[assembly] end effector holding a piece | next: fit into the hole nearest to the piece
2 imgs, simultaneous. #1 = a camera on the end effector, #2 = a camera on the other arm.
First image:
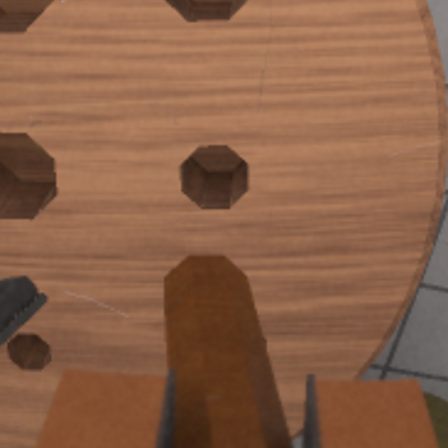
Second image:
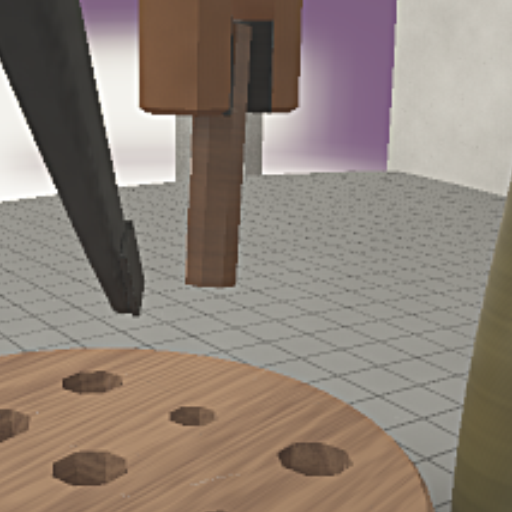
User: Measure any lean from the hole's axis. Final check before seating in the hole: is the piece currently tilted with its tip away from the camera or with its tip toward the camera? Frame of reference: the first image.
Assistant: It is tilted with its tip 3° away from the camera.
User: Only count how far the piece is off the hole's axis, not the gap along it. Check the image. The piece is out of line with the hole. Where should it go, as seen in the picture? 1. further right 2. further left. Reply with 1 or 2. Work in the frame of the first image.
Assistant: 2
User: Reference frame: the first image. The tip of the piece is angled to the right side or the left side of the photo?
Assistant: It is angled to the left side.
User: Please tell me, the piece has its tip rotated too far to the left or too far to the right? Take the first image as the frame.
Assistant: Too far to the left.
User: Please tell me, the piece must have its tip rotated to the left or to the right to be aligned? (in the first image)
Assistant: To the right.
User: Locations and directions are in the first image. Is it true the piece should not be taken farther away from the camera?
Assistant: Yes
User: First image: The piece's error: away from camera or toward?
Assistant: Away from the camera.
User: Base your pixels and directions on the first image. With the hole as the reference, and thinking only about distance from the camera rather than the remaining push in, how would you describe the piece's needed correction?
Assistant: Closer to the camera
